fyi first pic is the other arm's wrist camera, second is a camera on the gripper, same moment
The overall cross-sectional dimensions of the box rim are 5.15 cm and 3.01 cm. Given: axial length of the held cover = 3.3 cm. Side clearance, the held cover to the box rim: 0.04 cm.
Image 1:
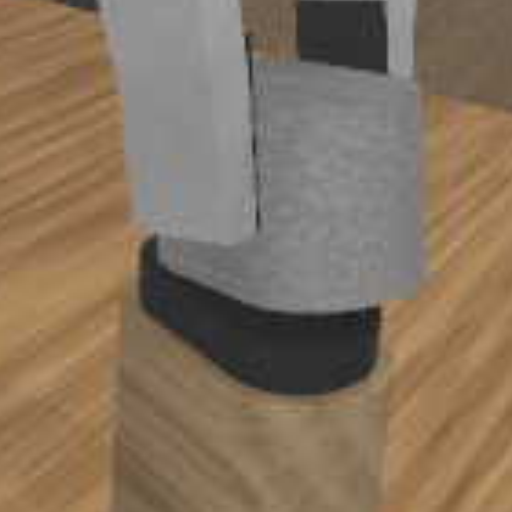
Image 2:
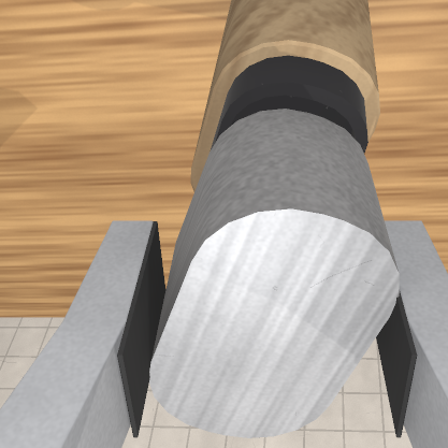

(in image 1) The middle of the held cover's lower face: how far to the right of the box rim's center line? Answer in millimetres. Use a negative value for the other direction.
+5
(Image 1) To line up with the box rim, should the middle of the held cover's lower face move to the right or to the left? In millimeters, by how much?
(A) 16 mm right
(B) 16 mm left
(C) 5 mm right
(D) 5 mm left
D
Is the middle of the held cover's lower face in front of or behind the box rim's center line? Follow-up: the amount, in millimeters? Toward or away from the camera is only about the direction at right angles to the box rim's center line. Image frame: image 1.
5 mm in front
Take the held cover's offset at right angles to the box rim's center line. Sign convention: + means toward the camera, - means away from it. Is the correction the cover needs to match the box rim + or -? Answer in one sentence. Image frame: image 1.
The correction is -.
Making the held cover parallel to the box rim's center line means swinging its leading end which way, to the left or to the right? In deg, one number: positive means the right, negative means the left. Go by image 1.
-7
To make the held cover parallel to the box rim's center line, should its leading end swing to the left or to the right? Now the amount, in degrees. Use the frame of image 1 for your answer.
7° left
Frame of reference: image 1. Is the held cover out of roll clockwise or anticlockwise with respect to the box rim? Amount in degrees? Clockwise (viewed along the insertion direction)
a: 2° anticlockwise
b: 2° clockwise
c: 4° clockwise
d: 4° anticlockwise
c
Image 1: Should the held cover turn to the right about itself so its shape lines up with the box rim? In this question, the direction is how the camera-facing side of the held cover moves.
yes
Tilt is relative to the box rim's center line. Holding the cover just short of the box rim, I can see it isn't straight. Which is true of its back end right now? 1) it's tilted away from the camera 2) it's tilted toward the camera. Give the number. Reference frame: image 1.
1
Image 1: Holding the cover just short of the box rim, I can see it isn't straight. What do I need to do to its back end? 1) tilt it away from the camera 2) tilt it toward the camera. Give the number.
2
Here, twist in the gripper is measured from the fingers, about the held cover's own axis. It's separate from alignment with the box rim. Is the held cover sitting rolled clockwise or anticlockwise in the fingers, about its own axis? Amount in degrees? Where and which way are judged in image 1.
21° clockwise
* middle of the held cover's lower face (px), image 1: (287, 266)
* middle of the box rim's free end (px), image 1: (257, 279)
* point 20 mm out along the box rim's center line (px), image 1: (265, 178)
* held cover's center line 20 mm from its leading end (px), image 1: (282, 156)
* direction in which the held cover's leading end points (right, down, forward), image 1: [0.05, 0.99, 0.14]
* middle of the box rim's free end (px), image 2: (276, 179)
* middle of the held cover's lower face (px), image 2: (266, 221)
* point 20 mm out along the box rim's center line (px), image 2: (270, 252)
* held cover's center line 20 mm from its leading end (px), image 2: (266, 285)
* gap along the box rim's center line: 6 mm
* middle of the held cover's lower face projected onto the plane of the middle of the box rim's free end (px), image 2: (268, 202)
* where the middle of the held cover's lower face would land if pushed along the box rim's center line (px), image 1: (285, 295)
